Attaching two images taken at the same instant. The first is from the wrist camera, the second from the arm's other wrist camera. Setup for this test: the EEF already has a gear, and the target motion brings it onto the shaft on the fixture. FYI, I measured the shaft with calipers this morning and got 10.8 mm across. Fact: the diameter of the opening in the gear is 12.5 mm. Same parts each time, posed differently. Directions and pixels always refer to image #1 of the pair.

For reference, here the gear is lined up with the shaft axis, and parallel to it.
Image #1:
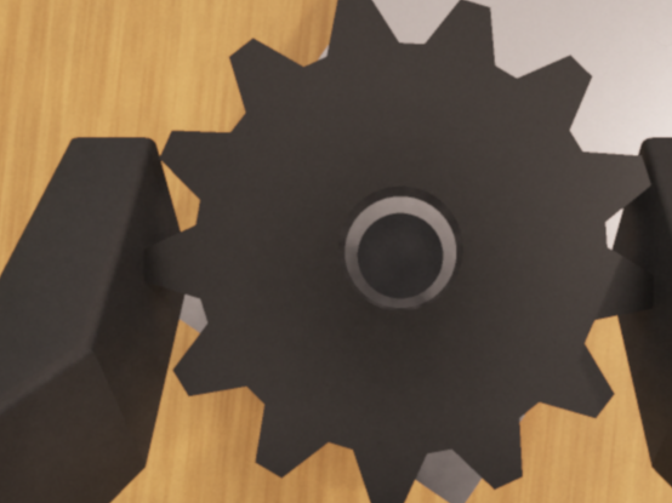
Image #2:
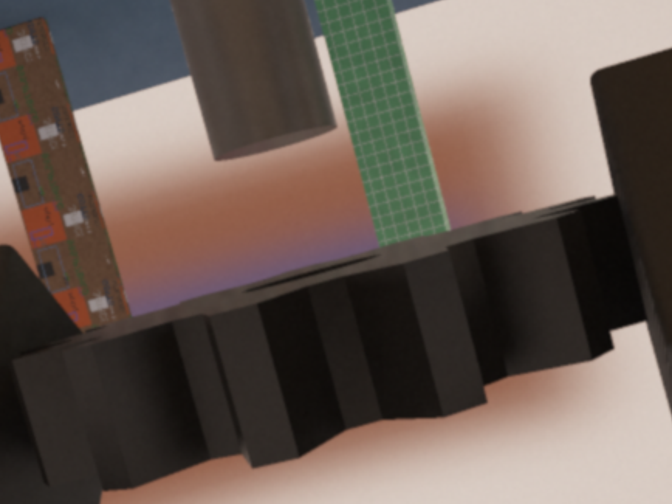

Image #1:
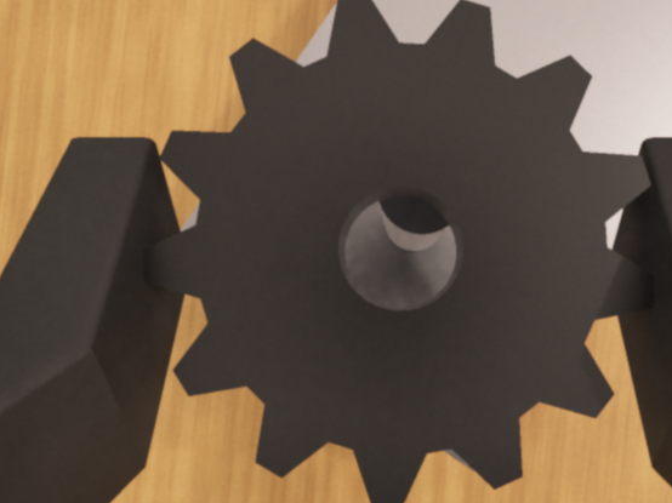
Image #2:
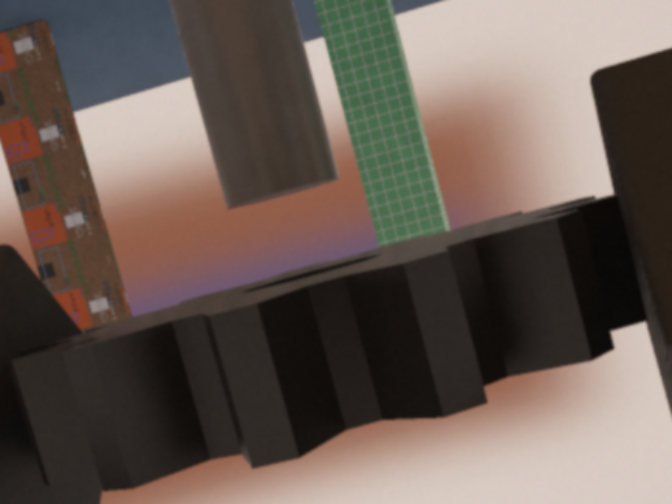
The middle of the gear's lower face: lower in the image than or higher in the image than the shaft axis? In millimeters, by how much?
lower, 8 mm
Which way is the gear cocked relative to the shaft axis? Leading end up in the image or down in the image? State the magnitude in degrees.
0°
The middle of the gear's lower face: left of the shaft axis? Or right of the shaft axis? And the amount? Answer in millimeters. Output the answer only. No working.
left, 3 mm
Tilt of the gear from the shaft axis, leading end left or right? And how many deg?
0°
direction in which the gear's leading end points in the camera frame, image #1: [0.00, 0.01, 1.00]

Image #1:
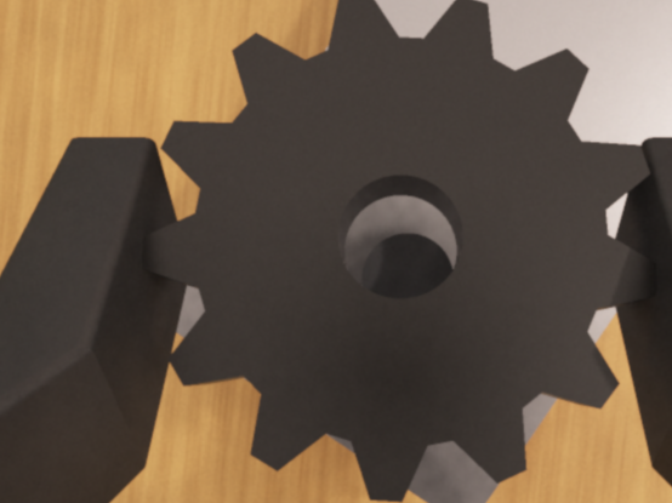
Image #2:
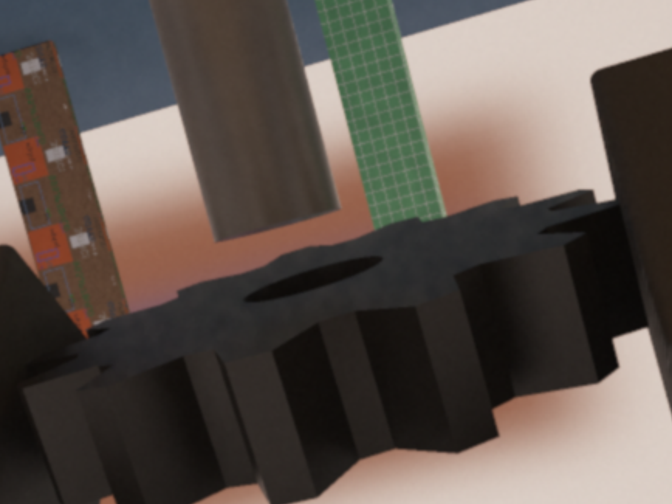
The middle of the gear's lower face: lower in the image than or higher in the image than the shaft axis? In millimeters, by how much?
higher, 3 mm
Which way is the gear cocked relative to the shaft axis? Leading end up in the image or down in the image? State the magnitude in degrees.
down, 7°
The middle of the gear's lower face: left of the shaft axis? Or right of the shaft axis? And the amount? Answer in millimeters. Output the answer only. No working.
left, 1 mm
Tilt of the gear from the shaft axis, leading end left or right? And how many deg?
0°
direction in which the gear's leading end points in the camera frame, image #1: [0.00, 0.11, 0.99]

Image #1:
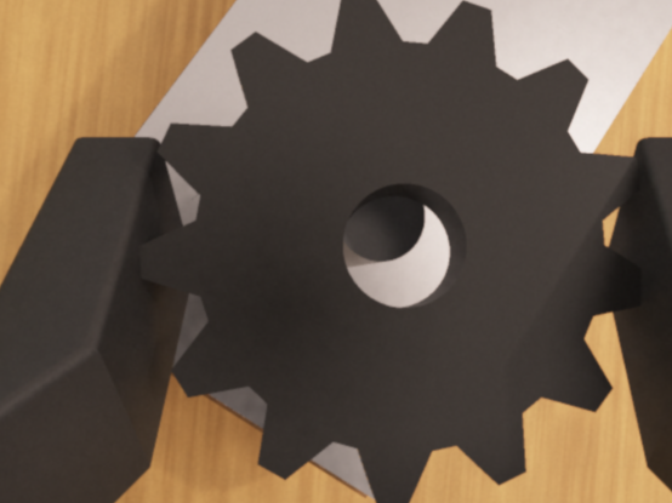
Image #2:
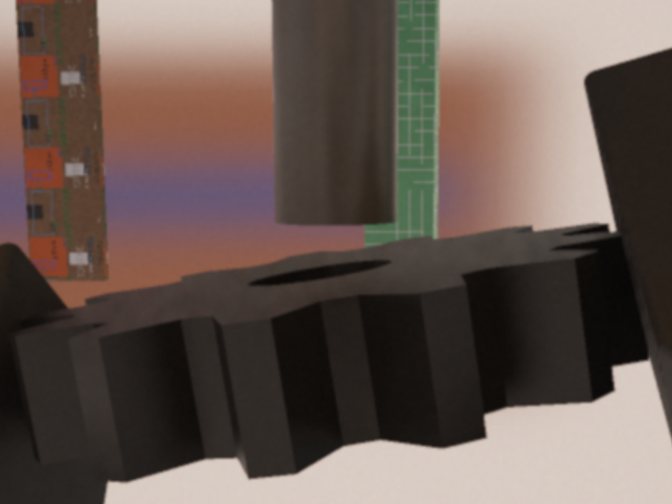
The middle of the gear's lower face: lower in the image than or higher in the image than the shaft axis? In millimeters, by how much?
lower, 4 mm
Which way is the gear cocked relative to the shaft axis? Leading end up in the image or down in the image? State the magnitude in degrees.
down, 1°
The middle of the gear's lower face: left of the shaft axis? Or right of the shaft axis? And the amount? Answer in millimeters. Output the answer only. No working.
right, 1 mm
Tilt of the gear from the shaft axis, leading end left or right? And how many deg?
right, 9°
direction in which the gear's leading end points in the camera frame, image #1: [-0.12, 0.04, 0.99]

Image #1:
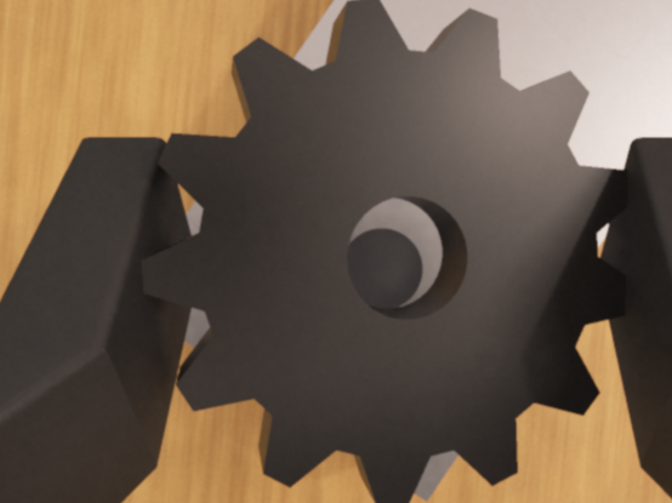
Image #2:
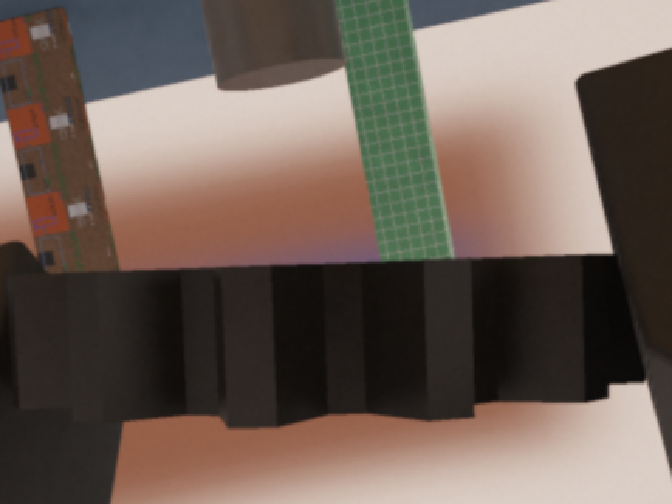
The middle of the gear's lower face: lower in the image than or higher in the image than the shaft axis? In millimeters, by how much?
higher, 2 mm
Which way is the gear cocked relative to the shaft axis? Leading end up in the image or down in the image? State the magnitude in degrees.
up, 3°
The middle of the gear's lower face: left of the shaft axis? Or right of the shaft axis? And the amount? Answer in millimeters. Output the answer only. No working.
0 mm
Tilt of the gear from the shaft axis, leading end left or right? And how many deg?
left, 8°
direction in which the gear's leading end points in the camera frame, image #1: [-0.21, -0.07, 0.97]
